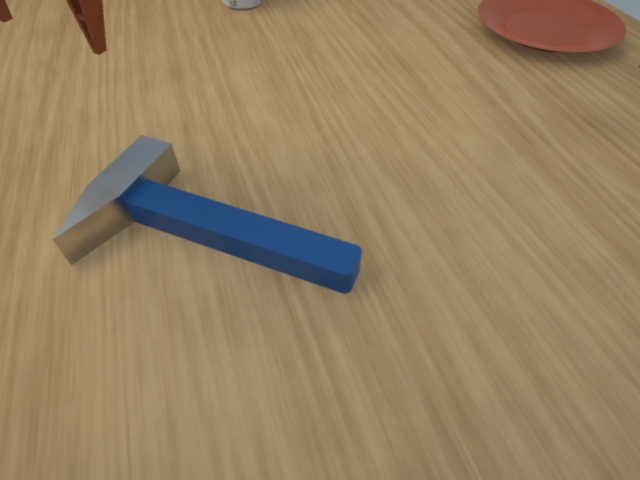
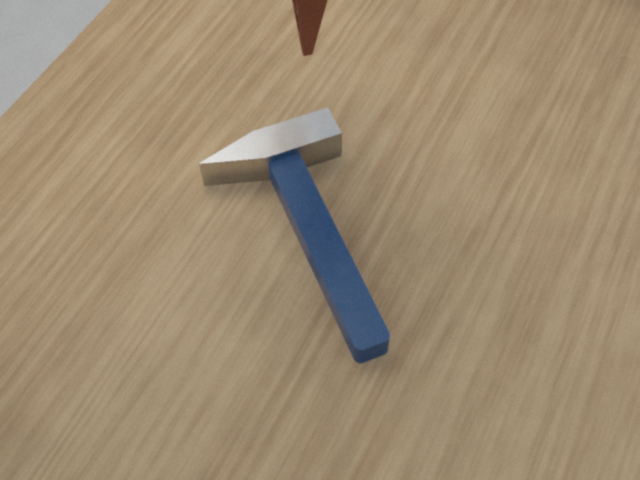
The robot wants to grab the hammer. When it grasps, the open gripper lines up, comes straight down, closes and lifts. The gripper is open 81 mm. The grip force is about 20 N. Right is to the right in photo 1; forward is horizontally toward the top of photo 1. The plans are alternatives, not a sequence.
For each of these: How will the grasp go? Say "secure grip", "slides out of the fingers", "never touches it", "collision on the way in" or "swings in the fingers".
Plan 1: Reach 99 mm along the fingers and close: collision on the way in
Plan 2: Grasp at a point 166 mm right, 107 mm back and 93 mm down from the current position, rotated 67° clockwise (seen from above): swings in the fingers
